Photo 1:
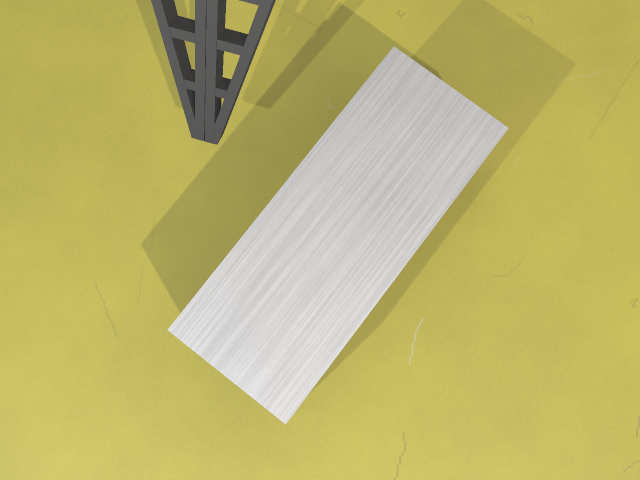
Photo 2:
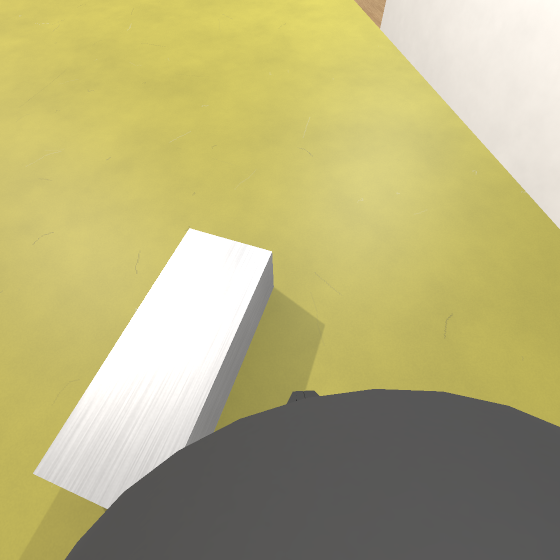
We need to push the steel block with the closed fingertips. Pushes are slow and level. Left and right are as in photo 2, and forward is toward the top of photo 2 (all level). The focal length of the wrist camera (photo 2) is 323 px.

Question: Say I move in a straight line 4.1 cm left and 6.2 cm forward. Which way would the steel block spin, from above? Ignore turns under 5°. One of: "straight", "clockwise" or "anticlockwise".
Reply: anticlockwise

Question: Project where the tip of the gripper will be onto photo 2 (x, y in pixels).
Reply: (219, 271)

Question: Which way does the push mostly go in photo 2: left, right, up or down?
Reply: up

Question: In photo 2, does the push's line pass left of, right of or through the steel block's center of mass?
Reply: Right of it

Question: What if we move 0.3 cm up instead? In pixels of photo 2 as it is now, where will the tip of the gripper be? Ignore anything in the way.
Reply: (304, 396)

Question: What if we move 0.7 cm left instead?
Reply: (286, 398)
